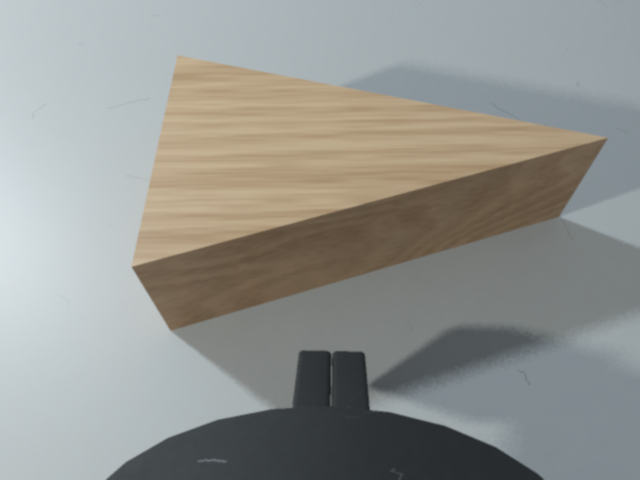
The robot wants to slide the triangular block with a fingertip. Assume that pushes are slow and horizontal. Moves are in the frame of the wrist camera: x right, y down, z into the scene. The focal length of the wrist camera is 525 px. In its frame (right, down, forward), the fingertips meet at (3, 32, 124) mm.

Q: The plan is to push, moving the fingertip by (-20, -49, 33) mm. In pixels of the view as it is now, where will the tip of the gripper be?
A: (262, 182)

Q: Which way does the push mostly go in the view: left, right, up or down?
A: up

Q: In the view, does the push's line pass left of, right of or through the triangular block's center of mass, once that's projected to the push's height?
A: Left of it

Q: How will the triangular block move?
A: It slides, and turns clockwise by about 30° (seen from above).

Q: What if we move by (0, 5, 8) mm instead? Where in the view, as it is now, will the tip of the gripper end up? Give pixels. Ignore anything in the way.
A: (330, 389)

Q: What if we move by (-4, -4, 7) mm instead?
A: (313, 350)
